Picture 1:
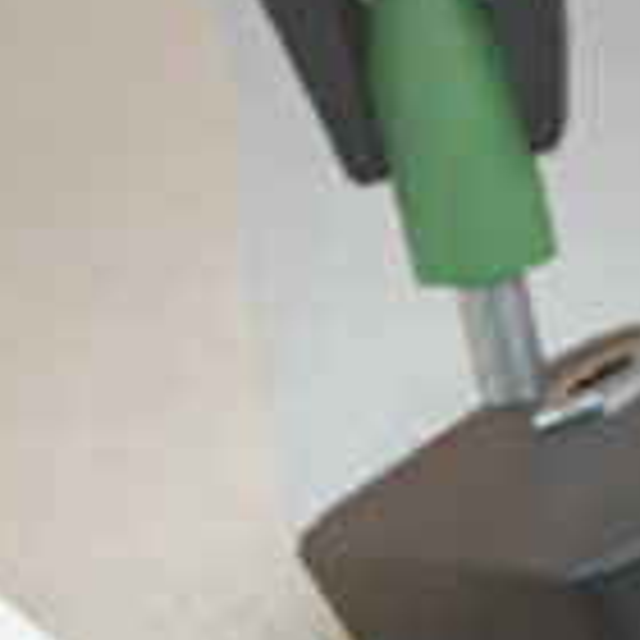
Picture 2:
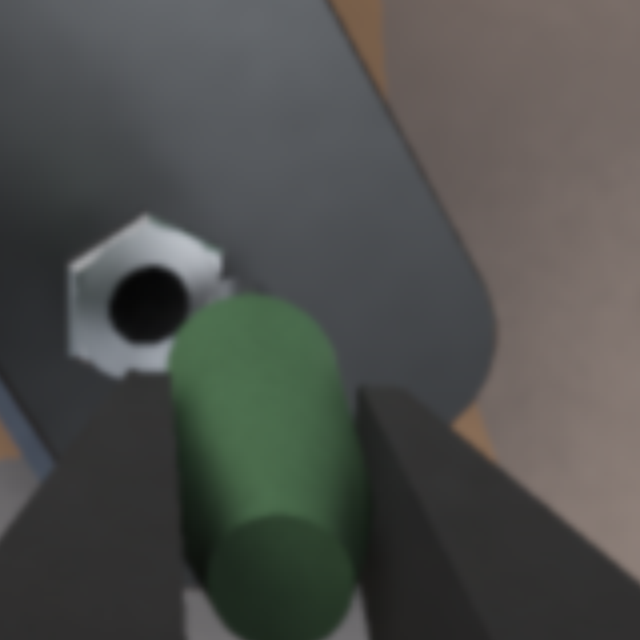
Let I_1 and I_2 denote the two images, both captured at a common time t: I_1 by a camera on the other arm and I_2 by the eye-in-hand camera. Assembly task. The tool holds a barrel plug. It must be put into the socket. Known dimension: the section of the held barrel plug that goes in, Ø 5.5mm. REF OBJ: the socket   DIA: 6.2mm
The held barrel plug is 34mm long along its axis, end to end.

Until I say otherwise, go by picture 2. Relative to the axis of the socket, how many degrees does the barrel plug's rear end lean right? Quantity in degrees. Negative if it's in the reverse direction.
-17.6

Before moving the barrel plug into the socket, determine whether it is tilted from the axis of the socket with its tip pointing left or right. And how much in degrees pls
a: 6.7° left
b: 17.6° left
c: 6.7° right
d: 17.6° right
d

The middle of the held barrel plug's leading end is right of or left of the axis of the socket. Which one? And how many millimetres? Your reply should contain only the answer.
Right, 7 mm

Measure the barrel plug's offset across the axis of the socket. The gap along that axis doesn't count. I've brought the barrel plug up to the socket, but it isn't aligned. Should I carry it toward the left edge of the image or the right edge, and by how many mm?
The left edge, 7 mm
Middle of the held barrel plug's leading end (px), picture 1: (518, 404)
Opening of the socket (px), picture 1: (599, 375)
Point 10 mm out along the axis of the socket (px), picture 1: (534, 262)
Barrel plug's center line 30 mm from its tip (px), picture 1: (429, 15)
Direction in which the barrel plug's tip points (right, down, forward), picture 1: [0.18, 0.91, 0.36]
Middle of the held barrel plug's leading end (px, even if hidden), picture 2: (241, 309)
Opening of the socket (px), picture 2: (149, 305)
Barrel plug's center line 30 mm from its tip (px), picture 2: (274, 540)
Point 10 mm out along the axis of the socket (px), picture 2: (194, 366)
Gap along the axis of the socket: 1 mm
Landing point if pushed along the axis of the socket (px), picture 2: (237, 304)
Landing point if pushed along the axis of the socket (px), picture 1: (524, 414)
